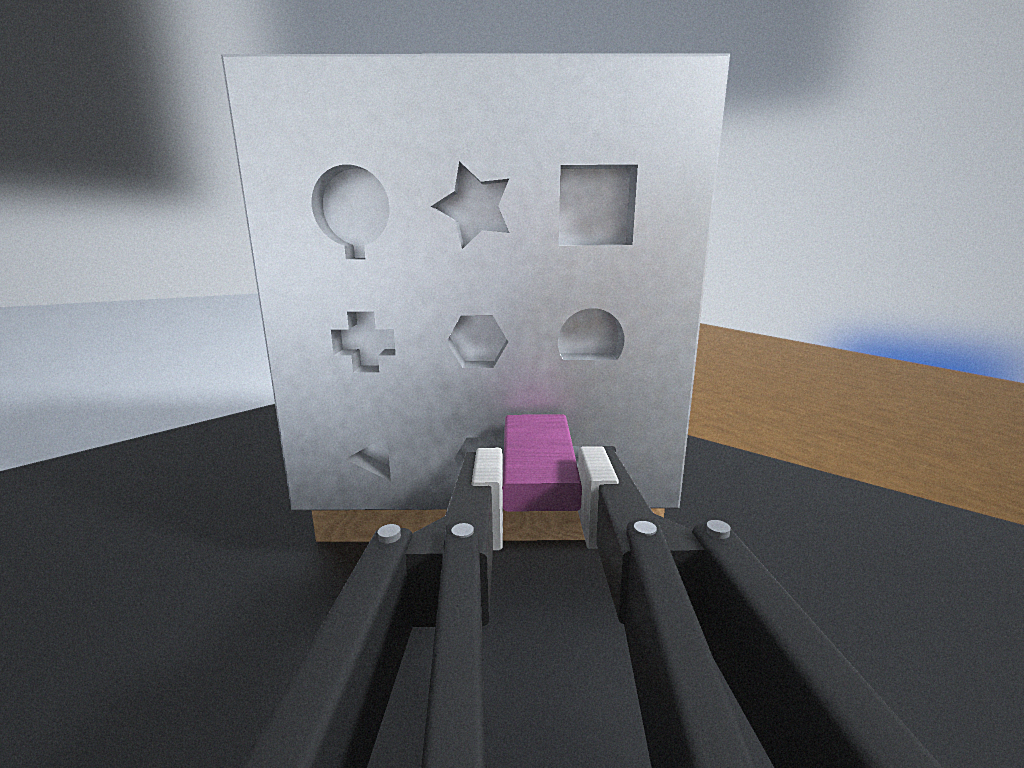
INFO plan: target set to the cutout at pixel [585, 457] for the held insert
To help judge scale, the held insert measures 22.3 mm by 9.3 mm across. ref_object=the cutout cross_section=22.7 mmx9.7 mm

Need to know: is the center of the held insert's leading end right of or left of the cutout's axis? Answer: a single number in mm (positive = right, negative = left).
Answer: -15.2
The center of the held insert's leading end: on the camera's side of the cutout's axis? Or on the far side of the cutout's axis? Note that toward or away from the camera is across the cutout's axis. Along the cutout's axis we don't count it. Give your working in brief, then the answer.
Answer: Leading end at [535, 426], cutout at [585, 457]
Gap along the axis ≈ 3.2 mm
Pushed straight in, it lands at [535, 422]
Its miss has a component of 45.9 px towards the camera
Scale that way ≈ 2.44 px/mm
Offset = 45.9 / 2.44 = 18.8 mm
=> camera's side
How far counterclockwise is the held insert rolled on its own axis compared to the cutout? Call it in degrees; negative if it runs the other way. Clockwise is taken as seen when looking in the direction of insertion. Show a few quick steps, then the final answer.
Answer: Across its leading end, its midline runs from [505, 426] to [566, 425]
Matched to the cutout, that would run from [505, 426] to [566, 426]
So it's rolled about 0°
=> 0
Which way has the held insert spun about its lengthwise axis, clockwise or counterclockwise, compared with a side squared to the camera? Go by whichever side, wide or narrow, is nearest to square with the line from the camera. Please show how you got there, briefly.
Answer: Across its leading end, its midline runs from [505, 426] to [566, 425]
Square to the camera, that would run from [505, 428] to [566, 423]
So it's rolled about 5° clockwise
=> clockwise
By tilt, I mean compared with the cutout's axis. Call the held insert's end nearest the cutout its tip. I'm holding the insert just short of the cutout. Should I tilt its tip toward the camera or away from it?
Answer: Away from the camera.
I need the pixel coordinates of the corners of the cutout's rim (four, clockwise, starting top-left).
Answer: [556, 446], [616, 446], [614, 469], [555, 469]
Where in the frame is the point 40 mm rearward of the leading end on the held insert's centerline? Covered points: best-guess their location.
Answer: [541, 488]
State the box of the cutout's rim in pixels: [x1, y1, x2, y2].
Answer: [555, 446, 616, 469]
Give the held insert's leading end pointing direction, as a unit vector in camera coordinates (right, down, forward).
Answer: [0.00, -0.37, 0.93]
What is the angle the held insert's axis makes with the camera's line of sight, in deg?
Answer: 27 degrees
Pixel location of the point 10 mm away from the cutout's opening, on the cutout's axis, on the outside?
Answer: [590, 470]
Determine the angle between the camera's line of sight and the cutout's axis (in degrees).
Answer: 27 degrees
